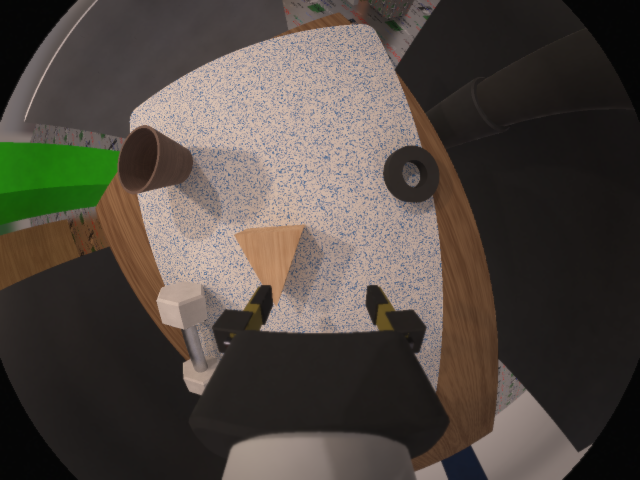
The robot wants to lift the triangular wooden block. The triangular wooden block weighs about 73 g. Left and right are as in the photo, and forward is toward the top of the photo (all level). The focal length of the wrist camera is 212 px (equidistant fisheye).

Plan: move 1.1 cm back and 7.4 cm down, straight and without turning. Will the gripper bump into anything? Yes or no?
Yes
